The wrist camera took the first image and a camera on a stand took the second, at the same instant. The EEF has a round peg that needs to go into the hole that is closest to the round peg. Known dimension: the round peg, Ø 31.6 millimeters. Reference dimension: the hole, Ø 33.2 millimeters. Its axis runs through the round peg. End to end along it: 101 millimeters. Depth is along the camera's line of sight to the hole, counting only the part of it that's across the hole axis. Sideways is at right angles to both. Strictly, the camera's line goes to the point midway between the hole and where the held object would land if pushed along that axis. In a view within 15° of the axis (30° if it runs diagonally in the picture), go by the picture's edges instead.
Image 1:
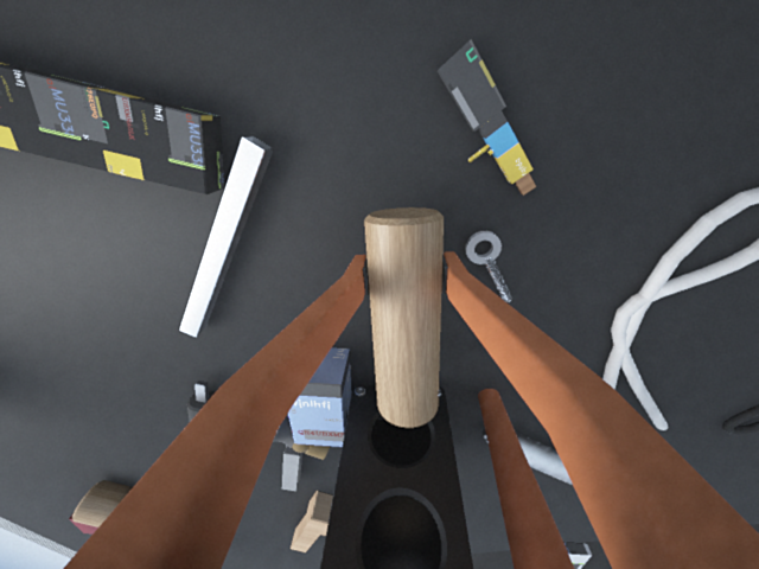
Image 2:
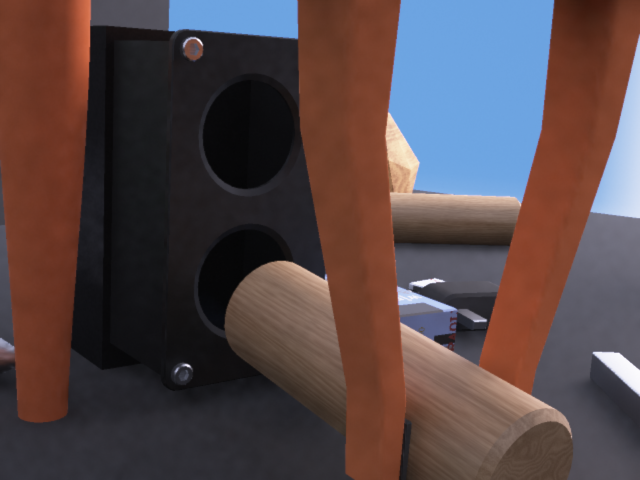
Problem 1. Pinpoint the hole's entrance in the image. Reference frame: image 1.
(401,432)
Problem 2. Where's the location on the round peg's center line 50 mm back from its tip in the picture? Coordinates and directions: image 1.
(405,322)
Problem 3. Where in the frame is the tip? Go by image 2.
(267,309)
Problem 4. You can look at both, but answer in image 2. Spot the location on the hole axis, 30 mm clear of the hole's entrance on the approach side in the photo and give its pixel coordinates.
(302,305)
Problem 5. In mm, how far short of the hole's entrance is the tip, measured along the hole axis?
18.3 mm
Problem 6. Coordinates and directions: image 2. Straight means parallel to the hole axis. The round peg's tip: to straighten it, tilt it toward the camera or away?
Away, by 3°.
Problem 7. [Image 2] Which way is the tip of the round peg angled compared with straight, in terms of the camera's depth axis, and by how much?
Toward the camera, 3°
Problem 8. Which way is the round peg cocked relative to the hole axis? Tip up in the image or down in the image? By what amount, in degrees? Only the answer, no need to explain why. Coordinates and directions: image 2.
up, 6°
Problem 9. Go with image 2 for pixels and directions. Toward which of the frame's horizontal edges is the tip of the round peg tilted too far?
Toward the top edge
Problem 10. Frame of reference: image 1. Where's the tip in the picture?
(407,404)
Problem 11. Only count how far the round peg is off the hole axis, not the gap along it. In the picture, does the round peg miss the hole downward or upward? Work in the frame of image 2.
It misses downward in the picture.
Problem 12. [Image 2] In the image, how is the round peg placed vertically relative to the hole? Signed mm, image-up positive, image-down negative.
-5.1 mm
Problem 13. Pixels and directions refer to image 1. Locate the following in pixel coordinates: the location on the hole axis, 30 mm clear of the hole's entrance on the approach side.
(399,395)
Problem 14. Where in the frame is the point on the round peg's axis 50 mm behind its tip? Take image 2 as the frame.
(375,380)
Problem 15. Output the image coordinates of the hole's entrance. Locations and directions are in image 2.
(246,282)
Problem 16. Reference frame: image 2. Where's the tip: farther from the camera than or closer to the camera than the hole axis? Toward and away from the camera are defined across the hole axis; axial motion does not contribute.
closer
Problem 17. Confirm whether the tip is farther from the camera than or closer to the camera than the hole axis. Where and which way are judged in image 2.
closer
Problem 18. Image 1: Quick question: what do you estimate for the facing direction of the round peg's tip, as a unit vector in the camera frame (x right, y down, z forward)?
[0.05, 0.93, 0.37]
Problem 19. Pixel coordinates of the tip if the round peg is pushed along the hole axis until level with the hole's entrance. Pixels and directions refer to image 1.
(408,426)
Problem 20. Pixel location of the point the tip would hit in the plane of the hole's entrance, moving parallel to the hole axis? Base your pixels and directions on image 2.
(234,295)
